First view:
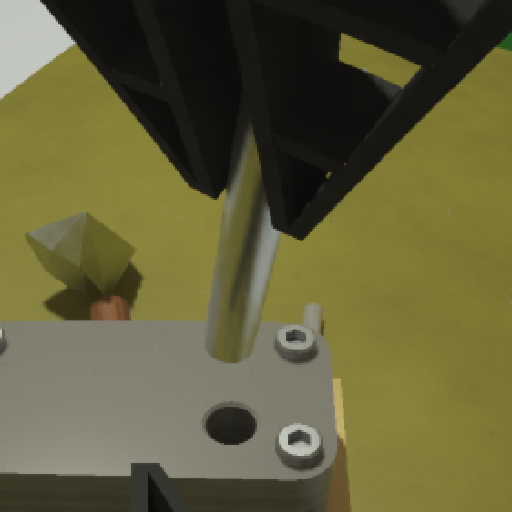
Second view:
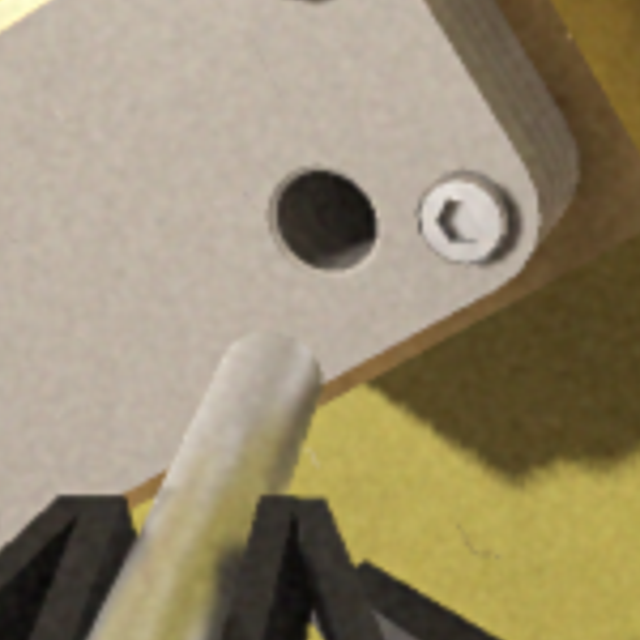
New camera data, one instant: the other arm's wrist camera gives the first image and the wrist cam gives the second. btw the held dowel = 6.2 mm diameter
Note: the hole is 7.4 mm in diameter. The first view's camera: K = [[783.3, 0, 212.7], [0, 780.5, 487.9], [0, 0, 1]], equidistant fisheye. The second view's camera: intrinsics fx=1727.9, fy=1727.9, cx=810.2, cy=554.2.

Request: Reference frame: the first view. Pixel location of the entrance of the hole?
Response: (231, 423)
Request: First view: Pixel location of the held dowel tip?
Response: (228, 342)
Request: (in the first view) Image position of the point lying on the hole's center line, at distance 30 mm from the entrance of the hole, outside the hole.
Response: (230, 251)
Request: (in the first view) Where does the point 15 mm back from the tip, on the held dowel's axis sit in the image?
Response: (246, 252)
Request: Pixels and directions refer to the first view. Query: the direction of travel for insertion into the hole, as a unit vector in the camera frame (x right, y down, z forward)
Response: [0.02, 0.59, 0.80]
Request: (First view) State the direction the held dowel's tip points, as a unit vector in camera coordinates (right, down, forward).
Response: [-0.11, 0.48, 0.87]
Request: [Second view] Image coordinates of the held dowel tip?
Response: (271, 378)
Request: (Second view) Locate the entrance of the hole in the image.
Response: (325, 223)
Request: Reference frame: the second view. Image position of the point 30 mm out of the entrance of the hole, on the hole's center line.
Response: (160, 354)
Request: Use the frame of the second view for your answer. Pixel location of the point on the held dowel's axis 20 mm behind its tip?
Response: (213, 521)
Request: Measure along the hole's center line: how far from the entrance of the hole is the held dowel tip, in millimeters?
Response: 20.5 mm
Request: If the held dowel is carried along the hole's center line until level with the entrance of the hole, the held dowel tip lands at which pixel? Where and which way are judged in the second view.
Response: (366, 286)
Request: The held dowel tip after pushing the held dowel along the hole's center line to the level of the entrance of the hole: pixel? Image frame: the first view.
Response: (229, 451)
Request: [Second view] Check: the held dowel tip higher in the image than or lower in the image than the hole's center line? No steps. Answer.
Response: Lower
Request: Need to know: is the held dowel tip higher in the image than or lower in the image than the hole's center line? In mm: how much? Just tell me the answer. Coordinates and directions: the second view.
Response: Lower, 4.6 mm
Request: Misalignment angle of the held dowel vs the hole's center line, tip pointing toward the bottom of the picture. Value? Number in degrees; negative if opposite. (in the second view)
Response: -3
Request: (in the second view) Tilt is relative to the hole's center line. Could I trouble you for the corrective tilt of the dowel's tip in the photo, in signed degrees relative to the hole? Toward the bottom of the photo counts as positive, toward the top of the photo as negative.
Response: +3°
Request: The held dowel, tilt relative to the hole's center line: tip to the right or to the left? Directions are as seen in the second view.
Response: Left
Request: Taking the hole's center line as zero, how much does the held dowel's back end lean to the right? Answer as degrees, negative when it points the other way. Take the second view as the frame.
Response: 10
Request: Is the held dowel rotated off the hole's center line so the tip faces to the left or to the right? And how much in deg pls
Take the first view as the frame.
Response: Left, 7 degrees
